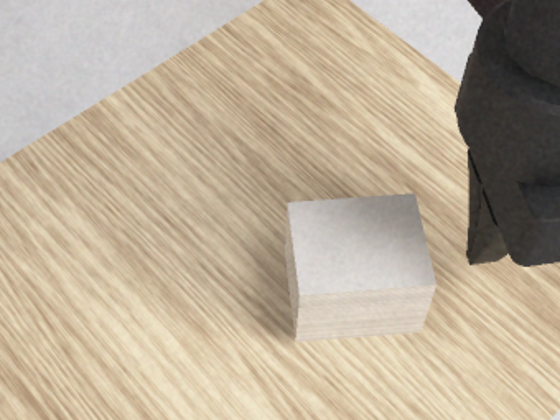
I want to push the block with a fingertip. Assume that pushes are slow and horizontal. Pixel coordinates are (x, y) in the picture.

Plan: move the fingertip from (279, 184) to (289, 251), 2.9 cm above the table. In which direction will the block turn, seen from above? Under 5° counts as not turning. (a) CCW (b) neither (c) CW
a
